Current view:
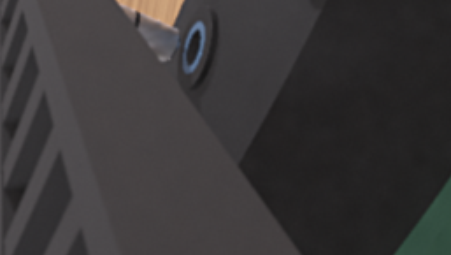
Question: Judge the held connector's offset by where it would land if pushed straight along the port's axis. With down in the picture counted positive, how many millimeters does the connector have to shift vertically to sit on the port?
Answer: -1 mm

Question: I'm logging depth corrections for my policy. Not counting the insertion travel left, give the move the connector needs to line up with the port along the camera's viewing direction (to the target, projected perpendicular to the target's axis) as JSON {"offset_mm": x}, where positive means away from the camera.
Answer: {"offset_mm": -6}

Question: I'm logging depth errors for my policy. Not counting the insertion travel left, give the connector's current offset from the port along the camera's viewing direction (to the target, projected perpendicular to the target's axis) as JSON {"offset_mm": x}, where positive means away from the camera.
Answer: {"offset_mm": 6}

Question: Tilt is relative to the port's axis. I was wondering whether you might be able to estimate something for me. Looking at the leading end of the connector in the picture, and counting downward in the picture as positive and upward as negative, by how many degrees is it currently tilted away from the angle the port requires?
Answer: +9.3°

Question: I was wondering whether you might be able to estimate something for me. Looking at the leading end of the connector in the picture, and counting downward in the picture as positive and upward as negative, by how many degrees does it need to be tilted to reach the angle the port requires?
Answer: -9.3°

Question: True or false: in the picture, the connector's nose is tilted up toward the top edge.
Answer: False

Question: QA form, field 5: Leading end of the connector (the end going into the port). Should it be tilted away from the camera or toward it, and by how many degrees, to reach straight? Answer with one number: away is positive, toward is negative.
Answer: -5.3°

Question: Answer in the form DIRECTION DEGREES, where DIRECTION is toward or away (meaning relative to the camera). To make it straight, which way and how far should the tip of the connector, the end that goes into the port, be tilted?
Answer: toward 5.3
